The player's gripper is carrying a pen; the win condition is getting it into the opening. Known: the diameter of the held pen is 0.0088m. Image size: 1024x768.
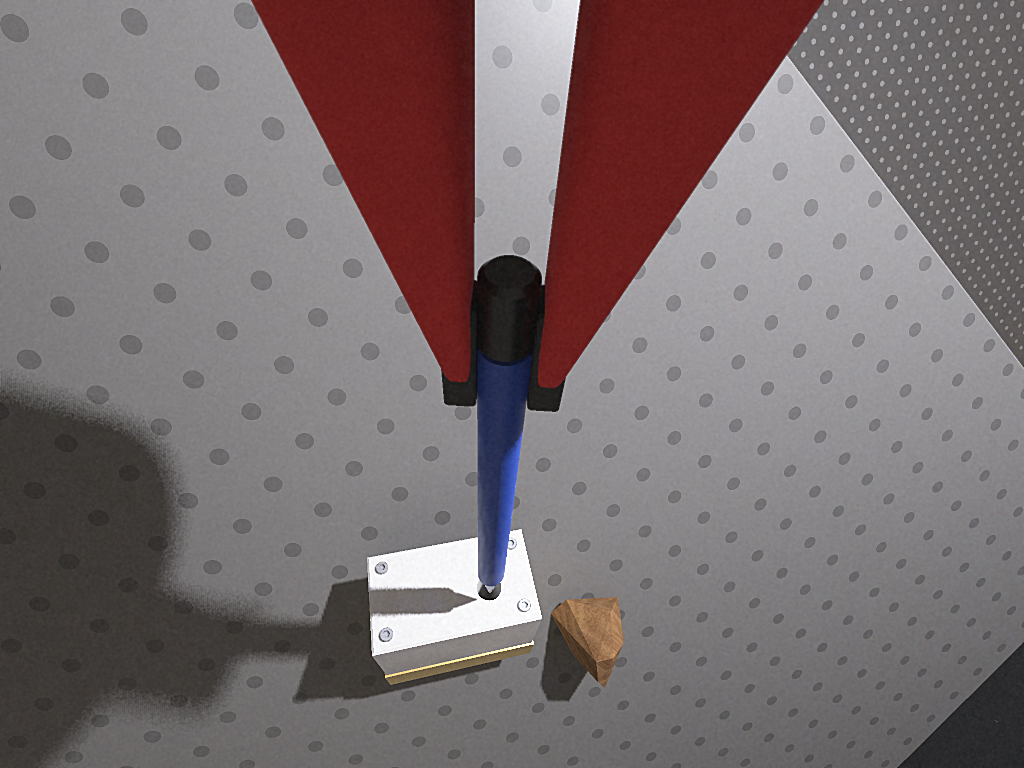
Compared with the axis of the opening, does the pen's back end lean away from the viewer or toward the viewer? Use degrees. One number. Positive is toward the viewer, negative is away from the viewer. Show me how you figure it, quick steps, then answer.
If it were straight, the pen would be seen about 16° from end-on
It's seen about 16° from end-on
Its back end leans 16 - 16 = 0°
Answer: 0
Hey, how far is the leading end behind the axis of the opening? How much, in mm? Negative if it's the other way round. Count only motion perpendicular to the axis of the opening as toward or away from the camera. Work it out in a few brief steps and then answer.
Leading end at (489, 591), opening at (489, 587)
Gap along the axis ≈ 9.7 mm
Pushed straight in, it lands at (489, 599)
Its miss has a component of 11.4 px toward the viewer
Scale that way ≈ 2.79 px/mm
Offset = 11.4 / 2.79 = 4.1 mm
Answer: -4.1
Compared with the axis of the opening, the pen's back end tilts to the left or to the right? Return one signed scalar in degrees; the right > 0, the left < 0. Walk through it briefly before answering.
Leading end at (489, 591)
50 mm back along its center line: (493, 539)
If it were straight, that would be at (495, 539)
The difference has a component of 2.1 px to the left
At about 3.57 px/mm, that's 2.1 / 3.57 = 0.6 mm
Its back end leans asin(0.6 / 50) = 1° that way, so its leading end points to the right
Answer: -1
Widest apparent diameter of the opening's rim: 26 px
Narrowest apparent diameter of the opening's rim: 25 px
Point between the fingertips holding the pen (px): (502, 393)
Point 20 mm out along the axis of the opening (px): (490, 570)
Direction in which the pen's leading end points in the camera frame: [-0.05, 0.61, 0.79]
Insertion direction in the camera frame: [-0.06, 0.61, 0.79]
